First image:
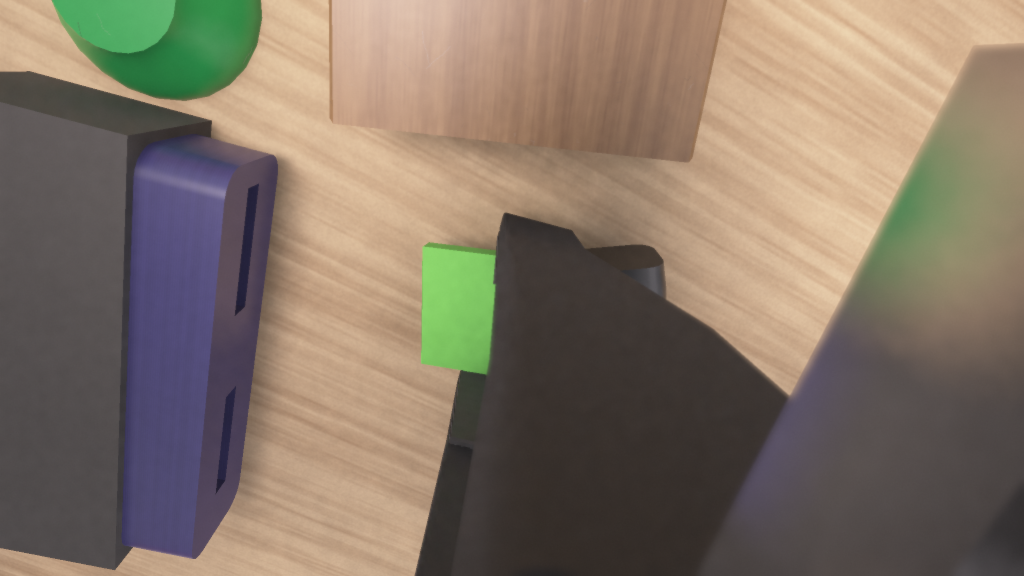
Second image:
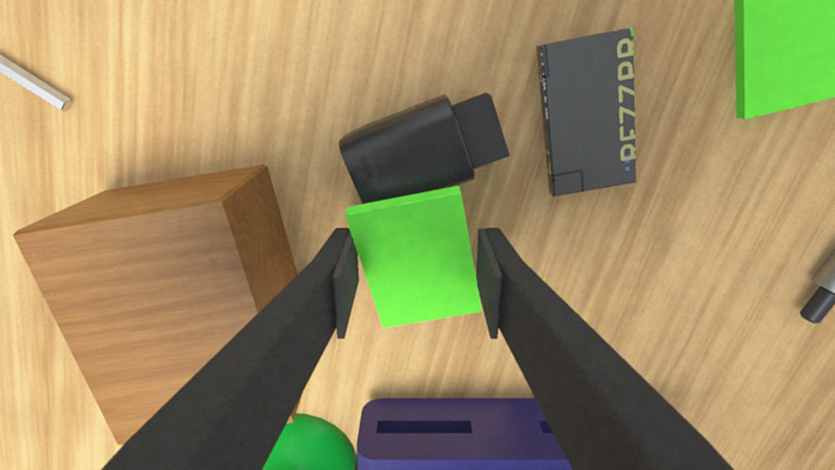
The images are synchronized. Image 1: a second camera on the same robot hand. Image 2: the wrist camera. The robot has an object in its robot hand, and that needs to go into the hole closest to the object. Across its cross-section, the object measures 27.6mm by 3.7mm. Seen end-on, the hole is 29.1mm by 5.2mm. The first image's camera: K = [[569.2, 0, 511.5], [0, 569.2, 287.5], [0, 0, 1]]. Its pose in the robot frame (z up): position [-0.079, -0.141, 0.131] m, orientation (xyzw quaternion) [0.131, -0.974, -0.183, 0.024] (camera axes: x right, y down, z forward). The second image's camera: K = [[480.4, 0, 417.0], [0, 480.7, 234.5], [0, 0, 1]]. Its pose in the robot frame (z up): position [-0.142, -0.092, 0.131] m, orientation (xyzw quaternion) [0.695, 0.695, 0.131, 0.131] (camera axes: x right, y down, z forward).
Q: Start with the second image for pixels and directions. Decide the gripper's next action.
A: Tilt the object's rear end 11 degrees right and 13 degrees away from the camera, pivoting on its leading end. Move the object 1.9 mm left. Then guide it straight in.
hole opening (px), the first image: (246, 251)
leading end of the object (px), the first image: (424, 304)
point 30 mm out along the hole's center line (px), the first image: (384, 285)
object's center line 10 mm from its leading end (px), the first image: (467, 310)
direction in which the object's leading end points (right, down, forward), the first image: [-0.98, -0.13, 0.18]
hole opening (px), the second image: (424, 426)
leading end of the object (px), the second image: (431, 315)
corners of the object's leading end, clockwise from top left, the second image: (383, 319), (480, 302), (482, 312), (383, 328)
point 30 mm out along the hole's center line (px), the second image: (424, 343)
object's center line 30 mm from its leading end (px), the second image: (409, 226)
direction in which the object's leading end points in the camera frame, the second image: [0.20, 0.81, 0.54]
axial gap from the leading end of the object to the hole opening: 39.3 mm
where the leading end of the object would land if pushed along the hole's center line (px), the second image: (430, 427)
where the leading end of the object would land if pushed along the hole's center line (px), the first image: (245, 259)
